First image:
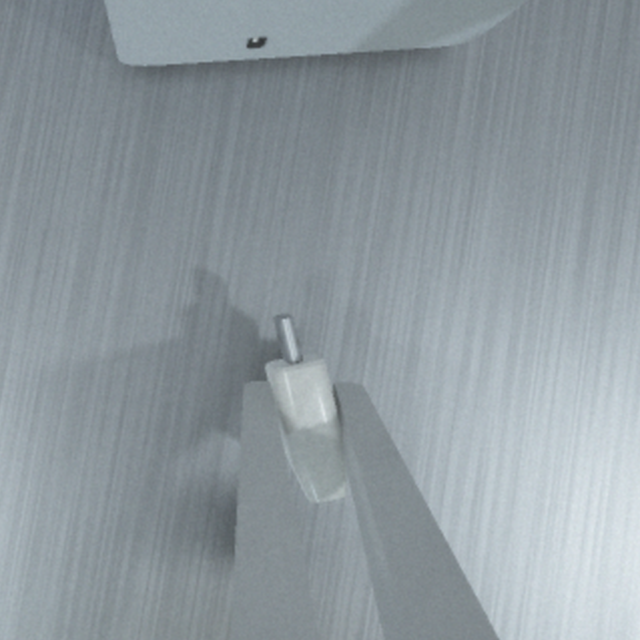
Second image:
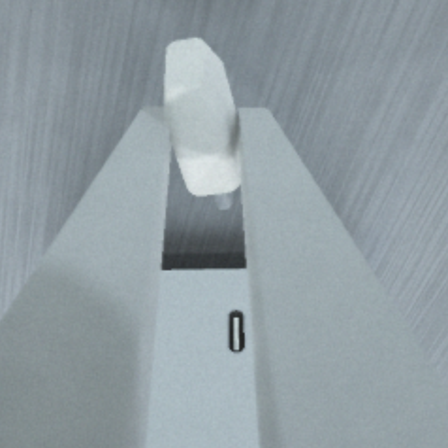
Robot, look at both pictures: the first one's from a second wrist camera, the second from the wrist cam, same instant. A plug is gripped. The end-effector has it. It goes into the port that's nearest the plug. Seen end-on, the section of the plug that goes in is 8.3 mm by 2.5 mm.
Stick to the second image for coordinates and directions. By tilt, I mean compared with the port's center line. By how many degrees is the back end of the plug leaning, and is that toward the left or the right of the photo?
9°, toward the left.

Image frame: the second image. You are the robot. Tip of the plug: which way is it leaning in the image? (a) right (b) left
a

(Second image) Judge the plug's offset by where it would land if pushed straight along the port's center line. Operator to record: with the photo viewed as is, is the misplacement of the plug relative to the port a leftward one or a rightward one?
Leftward

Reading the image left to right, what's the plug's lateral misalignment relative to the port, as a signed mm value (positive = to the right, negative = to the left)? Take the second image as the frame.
-1 mm

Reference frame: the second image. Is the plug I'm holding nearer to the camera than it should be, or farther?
It's nearer than it should be.

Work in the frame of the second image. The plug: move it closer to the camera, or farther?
Farther

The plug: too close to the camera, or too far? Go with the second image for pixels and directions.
Too close
